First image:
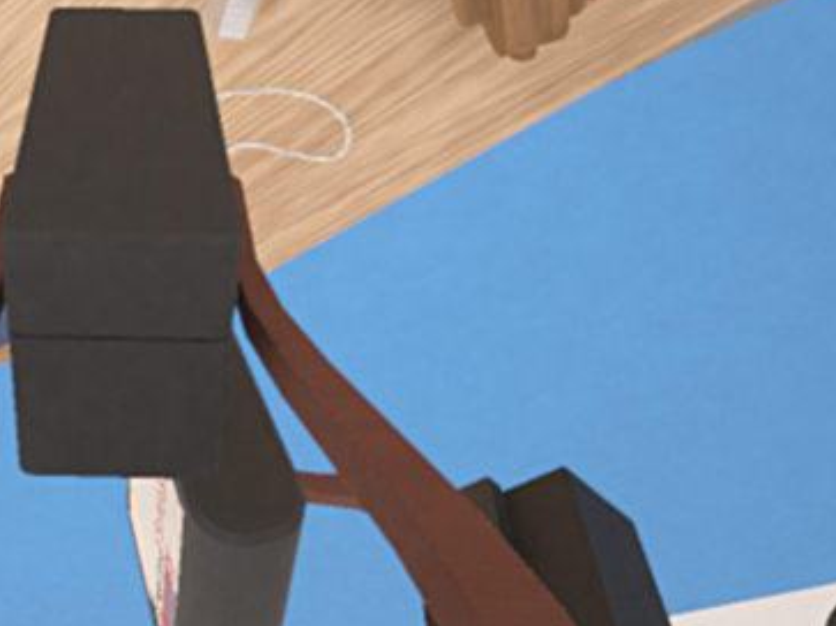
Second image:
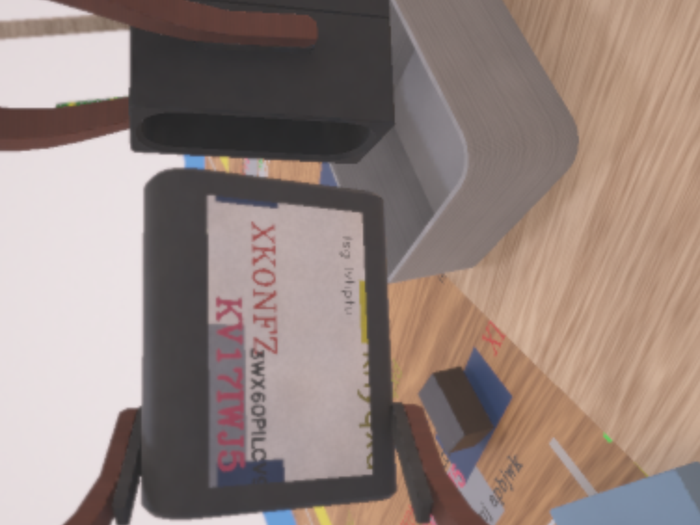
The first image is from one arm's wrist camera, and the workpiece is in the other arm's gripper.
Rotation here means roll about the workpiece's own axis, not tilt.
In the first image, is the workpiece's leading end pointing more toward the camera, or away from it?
Toward
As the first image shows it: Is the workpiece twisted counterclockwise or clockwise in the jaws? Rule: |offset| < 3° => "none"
Counterclockwise
